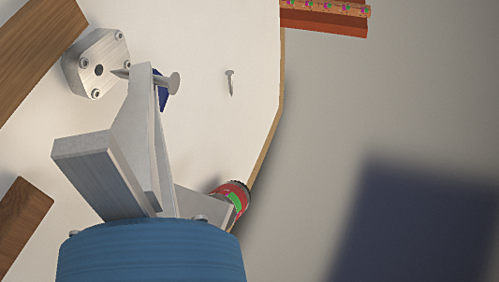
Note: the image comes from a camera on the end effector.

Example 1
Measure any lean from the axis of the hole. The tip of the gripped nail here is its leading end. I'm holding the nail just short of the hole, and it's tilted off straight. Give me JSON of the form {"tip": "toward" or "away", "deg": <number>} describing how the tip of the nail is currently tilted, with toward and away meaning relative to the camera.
{"tip": "toward", "deg": 5}
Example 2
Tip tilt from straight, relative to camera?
5° toward the camera.
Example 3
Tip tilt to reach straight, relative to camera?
5° away from the camera.
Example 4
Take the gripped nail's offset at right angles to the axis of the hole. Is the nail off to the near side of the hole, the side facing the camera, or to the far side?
far
